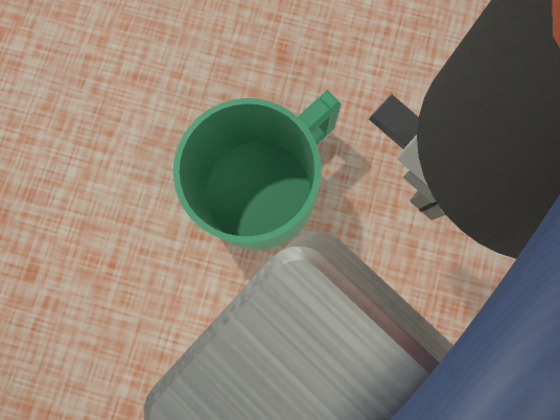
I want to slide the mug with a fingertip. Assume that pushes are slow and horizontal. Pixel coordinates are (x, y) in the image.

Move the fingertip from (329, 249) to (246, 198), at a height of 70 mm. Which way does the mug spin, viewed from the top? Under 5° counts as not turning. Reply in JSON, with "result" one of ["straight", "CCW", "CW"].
{"result": "CW"}
